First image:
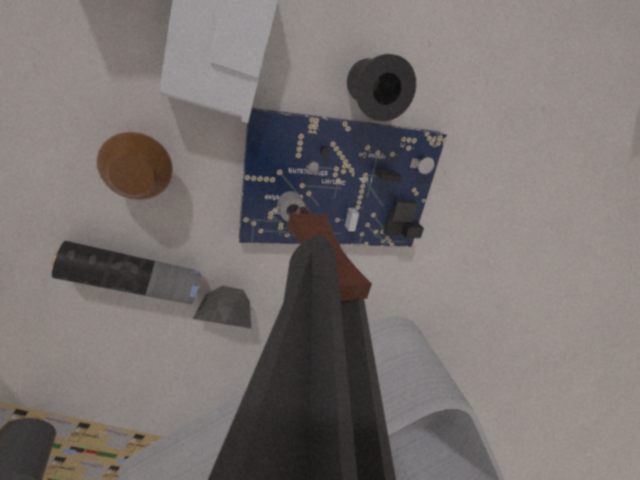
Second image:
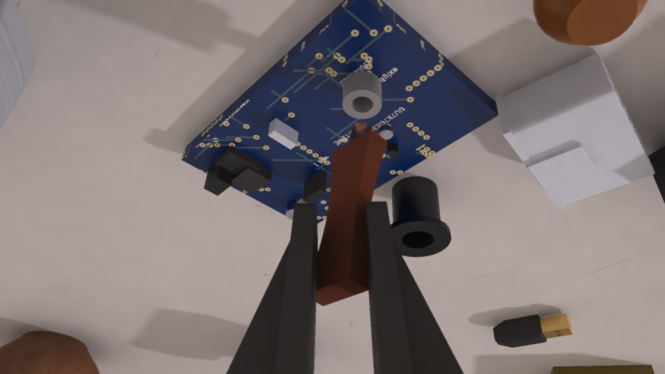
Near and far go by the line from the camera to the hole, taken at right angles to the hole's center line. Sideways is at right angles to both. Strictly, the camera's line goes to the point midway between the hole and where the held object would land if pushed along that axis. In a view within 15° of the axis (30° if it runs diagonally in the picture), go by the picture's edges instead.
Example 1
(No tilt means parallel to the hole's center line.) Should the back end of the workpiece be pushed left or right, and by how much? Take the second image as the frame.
Right, 6°
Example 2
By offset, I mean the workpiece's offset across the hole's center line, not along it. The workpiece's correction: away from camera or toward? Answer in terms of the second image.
Toward the camera.
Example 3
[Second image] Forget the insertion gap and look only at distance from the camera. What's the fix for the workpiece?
Move it toward the camera.
